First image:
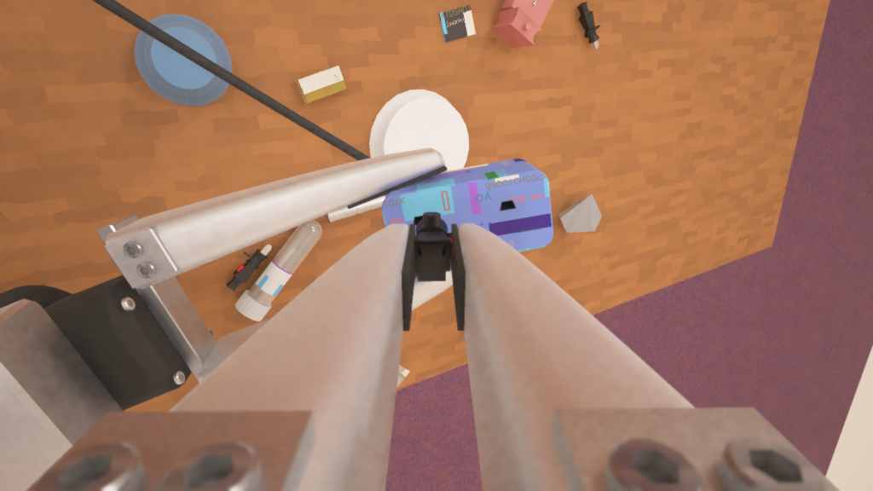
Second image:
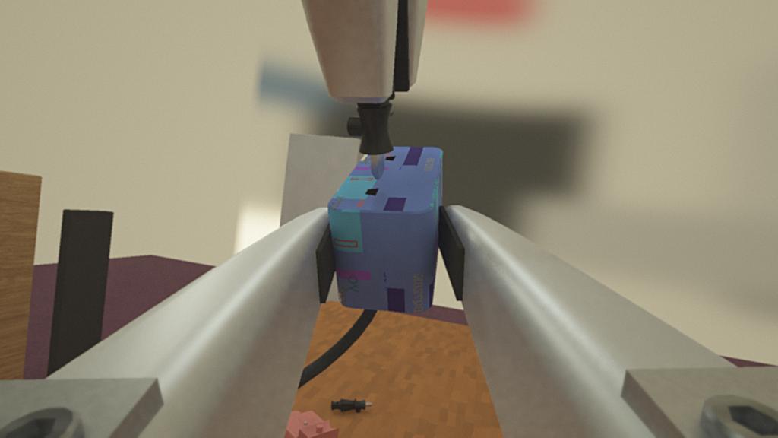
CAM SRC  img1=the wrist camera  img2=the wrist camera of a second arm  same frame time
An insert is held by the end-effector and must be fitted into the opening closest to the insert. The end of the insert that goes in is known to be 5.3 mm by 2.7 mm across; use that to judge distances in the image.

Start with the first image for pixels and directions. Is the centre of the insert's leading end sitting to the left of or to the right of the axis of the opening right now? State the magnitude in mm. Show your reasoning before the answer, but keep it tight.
Leading end at (431, 223), opening at (420, 220)
Gap along the axis ≈ 2.7 mm
Pushed straight in, it lands at (431, 221)
Its miss has a component of 11.5 px to the right
Scale that way ≈ 2.62 px/mm
Offset = 11.5 / 2.62 = 4.4 mm
Final answer: right, 4.4 mm
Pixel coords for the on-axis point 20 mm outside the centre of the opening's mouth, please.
(418, 235)
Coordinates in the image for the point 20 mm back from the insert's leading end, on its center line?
(431, 239)
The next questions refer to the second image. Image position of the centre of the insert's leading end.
(378, 178)
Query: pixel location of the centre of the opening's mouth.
(371, 191)
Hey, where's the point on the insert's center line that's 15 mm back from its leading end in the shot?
(375, 130)
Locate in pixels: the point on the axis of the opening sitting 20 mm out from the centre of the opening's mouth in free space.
(367, 126)
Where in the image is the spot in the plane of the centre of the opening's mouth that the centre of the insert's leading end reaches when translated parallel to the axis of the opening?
(378, 186)
